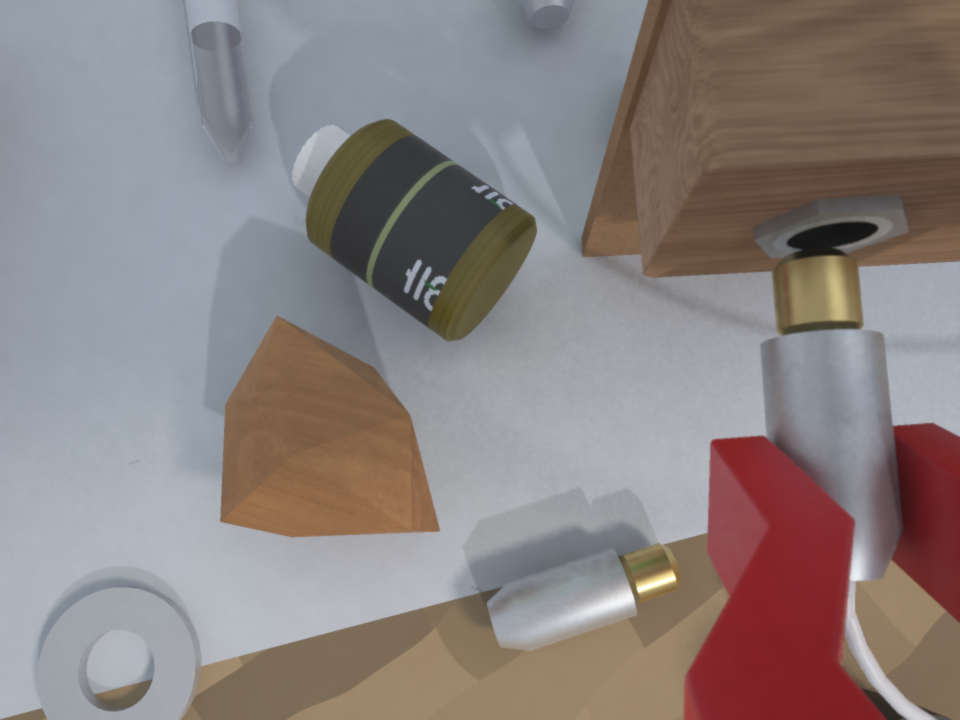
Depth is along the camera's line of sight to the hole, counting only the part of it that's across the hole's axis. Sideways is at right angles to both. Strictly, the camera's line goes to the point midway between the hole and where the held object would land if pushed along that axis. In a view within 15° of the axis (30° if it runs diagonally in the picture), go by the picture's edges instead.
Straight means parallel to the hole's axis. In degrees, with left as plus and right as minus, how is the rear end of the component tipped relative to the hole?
+2°

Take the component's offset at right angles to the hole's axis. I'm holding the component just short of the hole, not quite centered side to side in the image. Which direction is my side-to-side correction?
Rightward.

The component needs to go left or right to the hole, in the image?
Right

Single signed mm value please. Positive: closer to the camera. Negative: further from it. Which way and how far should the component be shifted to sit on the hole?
4.4
